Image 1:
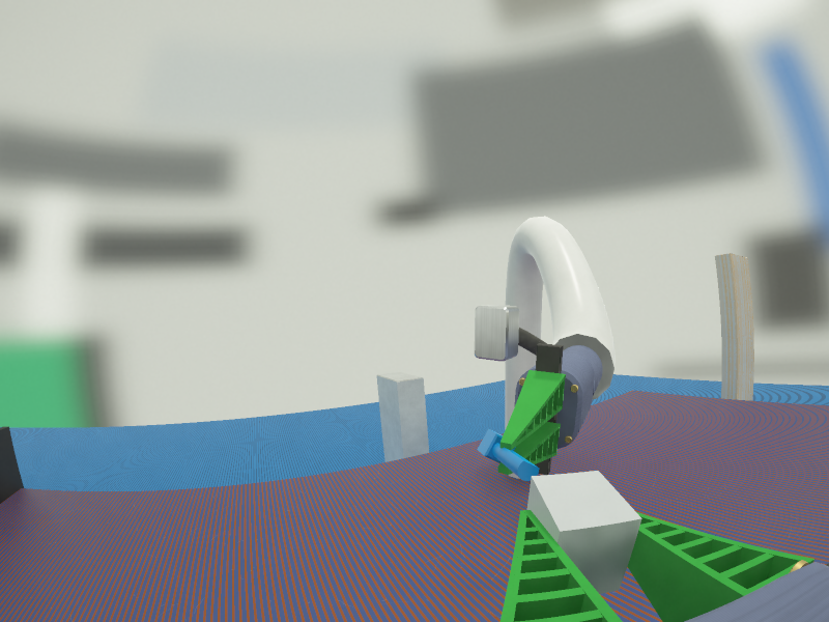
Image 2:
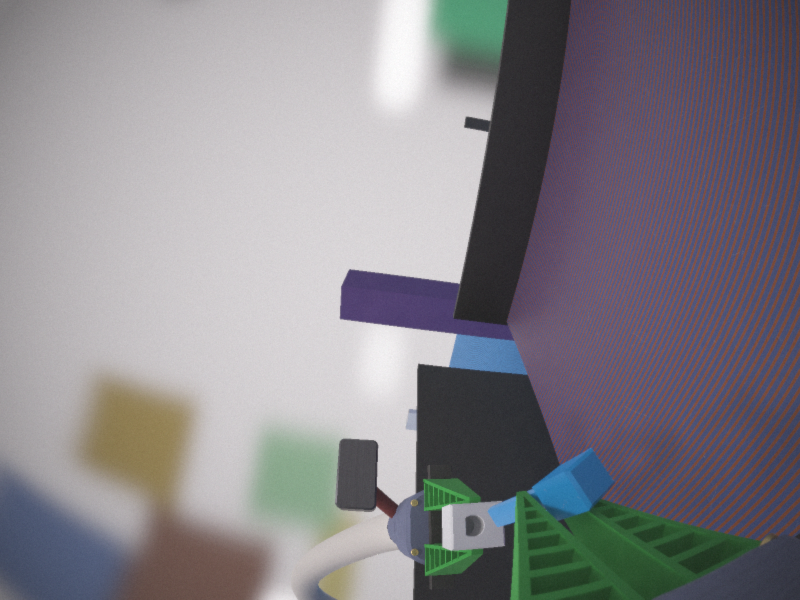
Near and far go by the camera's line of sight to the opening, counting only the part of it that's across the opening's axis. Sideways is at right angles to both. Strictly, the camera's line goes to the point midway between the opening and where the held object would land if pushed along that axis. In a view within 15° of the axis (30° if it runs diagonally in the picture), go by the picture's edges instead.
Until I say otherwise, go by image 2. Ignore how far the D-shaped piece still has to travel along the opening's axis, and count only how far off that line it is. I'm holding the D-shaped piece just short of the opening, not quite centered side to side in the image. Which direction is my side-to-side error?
Rightward.
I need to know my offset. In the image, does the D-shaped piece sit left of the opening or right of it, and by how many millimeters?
Right of it, 3.3 mm
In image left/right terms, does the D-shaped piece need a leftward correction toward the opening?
Yes
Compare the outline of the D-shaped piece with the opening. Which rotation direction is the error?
Counterclockwise
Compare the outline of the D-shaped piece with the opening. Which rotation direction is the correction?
Clockwise
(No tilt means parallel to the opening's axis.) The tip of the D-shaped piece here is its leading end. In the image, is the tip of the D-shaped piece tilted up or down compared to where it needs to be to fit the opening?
down
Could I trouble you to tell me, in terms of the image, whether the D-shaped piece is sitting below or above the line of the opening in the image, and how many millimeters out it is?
Above, 3.4 mm
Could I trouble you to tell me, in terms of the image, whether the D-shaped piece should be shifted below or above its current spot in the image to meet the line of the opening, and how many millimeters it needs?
Below, 3.4 mm
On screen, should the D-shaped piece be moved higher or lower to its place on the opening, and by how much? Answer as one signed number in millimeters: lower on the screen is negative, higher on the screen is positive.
-3.4 mm
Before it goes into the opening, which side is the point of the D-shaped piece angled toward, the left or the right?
It's angled toward the left.
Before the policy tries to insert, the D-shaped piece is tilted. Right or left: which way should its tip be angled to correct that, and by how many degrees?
Right, 11 degrees
